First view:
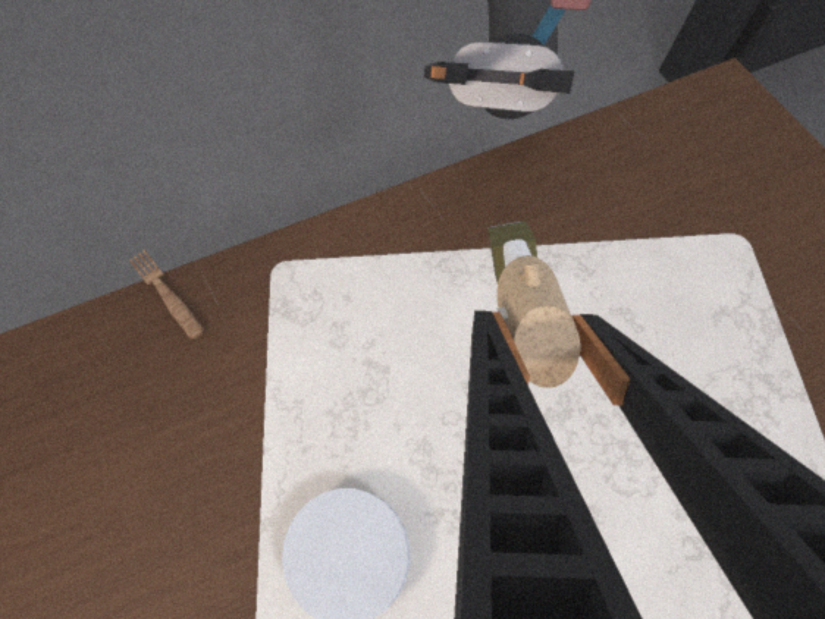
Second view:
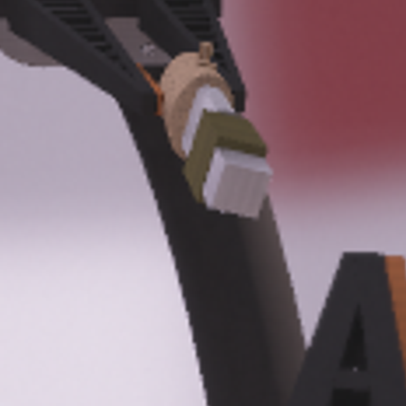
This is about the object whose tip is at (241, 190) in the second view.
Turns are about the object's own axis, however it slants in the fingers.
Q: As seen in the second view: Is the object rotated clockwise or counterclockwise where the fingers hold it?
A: clockwise
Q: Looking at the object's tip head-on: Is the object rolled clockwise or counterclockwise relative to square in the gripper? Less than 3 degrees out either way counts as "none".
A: clockwise
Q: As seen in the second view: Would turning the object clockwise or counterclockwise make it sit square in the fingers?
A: counterclockwise
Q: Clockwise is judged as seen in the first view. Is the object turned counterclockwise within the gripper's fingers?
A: yes
